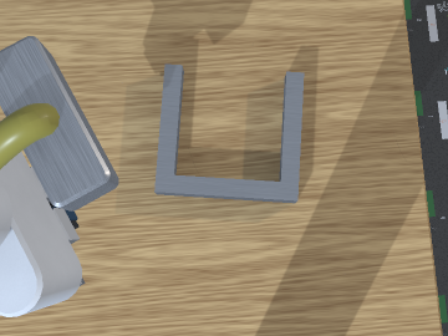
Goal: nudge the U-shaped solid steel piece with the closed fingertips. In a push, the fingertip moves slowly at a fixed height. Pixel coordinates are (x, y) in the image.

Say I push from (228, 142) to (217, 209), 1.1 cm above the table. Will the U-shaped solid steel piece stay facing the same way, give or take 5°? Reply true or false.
true
